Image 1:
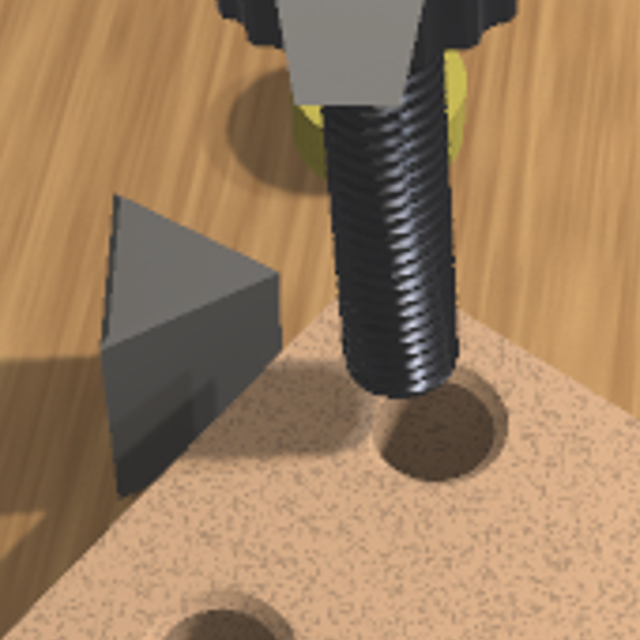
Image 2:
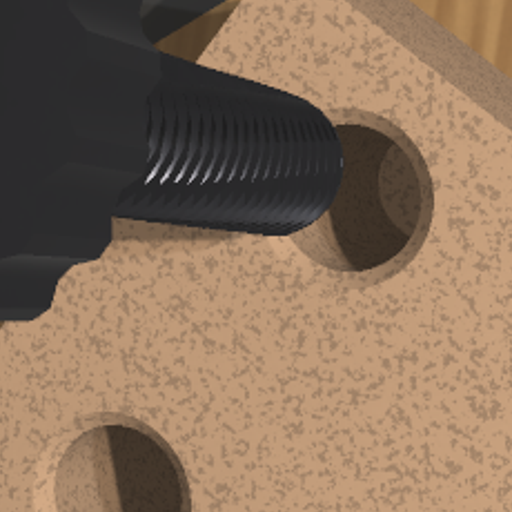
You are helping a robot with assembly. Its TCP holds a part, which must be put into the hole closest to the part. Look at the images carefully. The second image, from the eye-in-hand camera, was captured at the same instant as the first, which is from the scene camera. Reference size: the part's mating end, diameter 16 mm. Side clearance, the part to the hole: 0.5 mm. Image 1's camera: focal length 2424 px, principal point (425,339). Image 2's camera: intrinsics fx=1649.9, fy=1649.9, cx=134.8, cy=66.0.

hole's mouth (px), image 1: (433,422)
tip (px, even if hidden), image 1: (401,358)
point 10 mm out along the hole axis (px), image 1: (436,381)
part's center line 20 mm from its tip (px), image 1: (394,256)
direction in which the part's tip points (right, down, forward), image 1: [0.04, 0.67, 0.74]
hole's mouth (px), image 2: (343,198)
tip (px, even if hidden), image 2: (279,164)
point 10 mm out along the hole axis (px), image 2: (318,202)
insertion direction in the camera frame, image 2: [0.39, 0.03, 0.92]
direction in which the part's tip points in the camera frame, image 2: [0.45, 0.13, 0.88]
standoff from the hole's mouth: 9.7 mm
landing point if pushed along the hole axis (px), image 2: (305,162)
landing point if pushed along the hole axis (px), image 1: (399,398)
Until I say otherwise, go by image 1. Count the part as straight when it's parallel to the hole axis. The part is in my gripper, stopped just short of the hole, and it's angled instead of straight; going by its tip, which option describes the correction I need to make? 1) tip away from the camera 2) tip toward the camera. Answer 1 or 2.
1
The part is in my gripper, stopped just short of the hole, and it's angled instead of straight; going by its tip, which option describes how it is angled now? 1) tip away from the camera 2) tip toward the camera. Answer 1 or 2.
2
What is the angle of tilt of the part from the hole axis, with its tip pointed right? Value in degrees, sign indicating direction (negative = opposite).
5
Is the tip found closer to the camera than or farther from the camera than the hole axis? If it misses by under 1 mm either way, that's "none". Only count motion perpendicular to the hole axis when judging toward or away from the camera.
farther
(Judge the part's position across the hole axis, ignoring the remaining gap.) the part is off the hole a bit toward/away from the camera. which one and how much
away, 3.7 mm
